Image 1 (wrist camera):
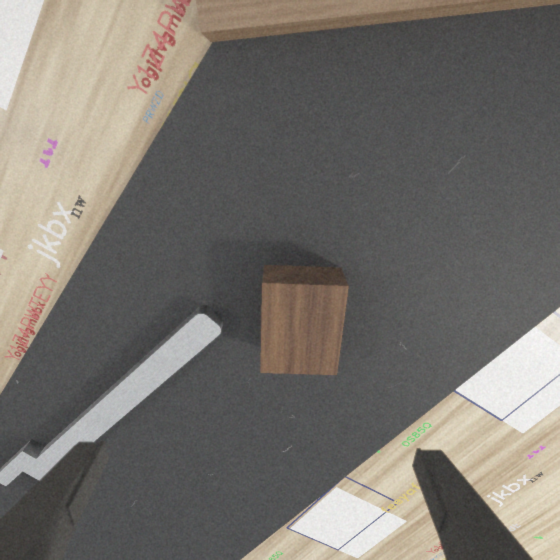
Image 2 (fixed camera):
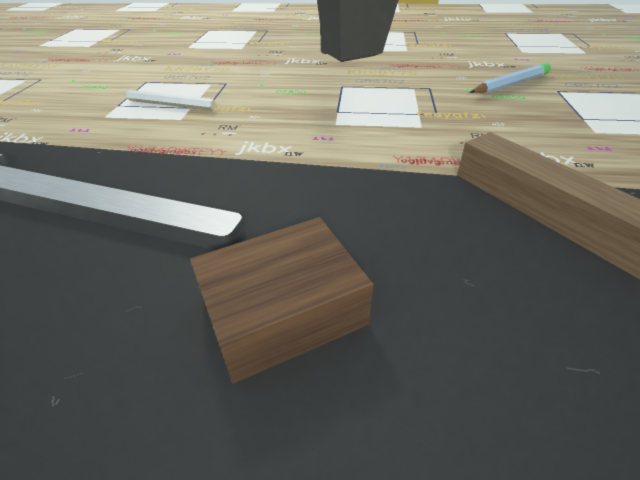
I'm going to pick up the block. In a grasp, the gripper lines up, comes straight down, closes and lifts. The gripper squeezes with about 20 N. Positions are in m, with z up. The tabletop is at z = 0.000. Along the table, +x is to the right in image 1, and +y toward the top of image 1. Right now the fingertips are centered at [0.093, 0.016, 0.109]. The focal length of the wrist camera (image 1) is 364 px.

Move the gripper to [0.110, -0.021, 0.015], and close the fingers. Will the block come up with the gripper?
Yes.

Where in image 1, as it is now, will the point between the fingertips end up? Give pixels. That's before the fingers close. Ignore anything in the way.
[298, 363]
